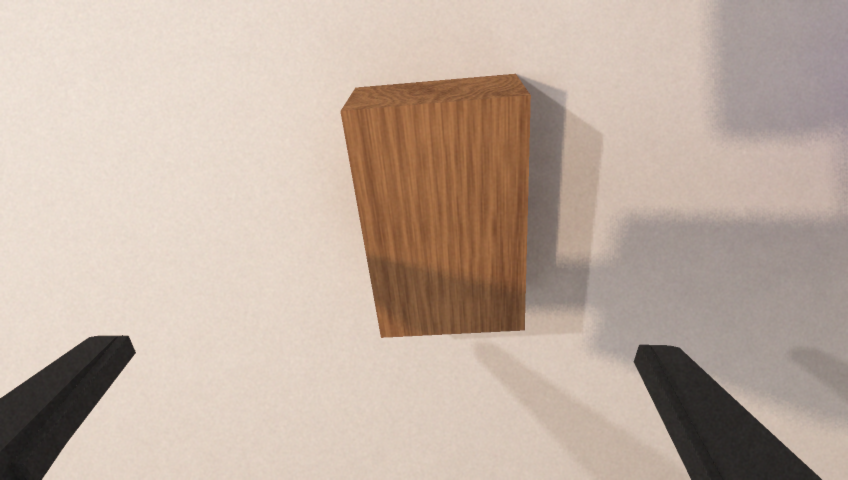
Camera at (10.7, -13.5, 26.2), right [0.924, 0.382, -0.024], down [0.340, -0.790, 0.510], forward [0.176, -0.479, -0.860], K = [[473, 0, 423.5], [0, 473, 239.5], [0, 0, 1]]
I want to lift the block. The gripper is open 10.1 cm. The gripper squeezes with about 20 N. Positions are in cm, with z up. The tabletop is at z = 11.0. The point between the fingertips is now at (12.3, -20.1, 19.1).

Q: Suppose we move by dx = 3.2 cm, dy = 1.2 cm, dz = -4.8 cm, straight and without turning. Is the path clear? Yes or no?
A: Yes
